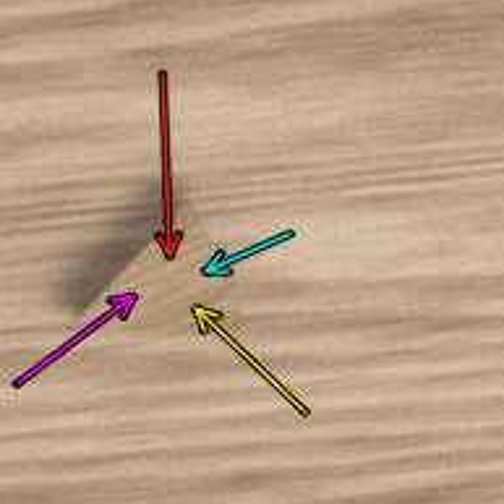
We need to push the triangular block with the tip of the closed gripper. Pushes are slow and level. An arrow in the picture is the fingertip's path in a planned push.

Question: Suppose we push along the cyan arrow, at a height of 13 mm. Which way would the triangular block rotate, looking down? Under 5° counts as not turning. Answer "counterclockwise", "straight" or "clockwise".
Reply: straight
